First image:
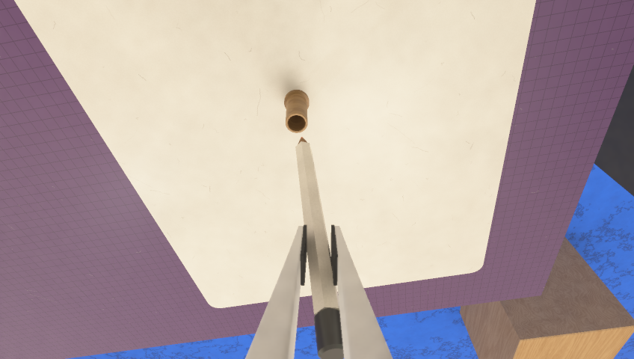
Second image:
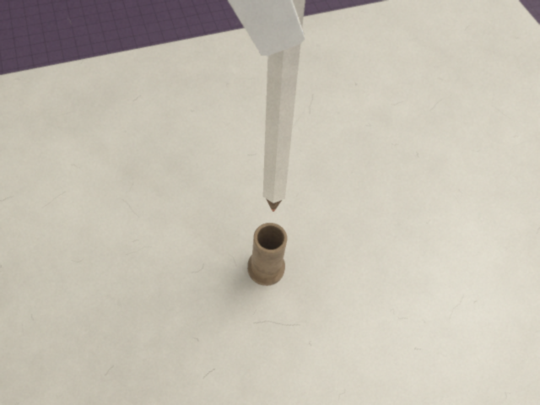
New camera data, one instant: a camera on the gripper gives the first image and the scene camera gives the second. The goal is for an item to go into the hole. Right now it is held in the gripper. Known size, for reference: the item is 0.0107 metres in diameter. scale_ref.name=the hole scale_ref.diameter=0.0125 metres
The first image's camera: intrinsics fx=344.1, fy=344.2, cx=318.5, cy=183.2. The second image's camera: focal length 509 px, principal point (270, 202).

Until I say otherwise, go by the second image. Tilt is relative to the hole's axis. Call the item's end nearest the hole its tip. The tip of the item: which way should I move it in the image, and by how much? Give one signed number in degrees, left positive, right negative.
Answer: 2.2°
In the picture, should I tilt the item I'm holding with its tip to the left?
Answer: Yes
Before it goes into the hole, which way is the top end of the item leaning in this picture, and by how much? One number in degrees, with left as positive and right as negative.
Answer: 2.2°
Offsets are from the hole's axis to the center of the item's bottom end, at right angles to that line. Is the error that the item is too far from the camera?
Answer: Yes
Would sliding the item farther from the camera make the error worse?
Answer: Yes
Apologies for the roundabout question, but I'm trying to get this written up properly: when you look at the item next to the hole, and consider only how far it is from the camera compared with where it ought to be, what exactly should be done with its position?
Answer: Move it closer to the camera
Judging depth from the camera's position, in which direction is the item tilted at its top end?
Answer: Away from the camera's position
